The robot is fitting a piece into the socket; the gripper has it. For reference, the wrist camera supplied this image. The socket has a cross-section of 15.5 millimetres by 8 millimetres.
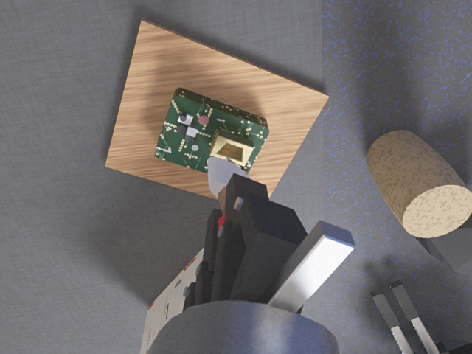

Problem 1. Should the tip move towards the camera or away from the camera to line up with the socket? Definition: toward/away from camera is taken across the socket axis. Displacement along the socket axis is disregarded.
Towards
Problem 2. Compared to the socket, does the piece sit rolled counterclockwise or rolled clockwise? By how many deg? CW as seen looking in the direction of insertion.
Clockwise, 18 deg
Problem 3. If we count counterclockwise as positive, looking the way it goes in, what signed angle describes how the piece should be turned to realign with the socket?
18°
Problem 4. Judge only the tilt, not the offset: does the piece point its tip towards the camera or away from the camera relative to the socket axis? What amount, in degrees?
0 deg
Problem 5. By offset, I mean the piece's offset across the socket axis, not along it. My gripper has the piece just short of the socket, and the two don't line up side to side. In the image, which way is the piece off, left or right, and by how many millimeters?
Left, 1.8 mm
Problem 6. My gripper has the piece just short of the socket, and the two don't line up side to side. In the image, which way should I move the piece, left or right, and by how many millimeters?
Right, 1.8 mm
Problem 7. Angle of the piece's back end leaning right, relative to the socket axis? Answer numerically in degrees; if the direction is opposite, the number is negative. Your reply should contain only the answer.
3
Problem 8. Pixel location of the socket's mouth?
(231, 151)
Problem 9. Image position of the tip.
(229, 165)
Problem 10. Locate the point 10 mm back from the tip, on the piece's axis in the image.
(230, 176)
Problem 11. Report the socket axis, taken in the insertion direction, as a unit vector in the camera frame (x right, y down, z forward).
[-0.04, -0.58, 0.81]
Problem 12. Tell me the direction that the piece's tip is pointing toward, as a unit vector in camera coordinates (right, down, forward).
[-0.10, -0.58, 0.81]
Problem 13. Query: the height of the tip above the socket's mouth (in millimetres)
8.8 mm
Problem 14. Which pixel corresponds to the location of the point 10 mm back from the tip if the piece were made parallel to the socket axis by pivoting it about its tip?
(229, 176)
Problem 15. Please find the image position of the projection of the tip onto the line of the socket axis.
(232, 160)
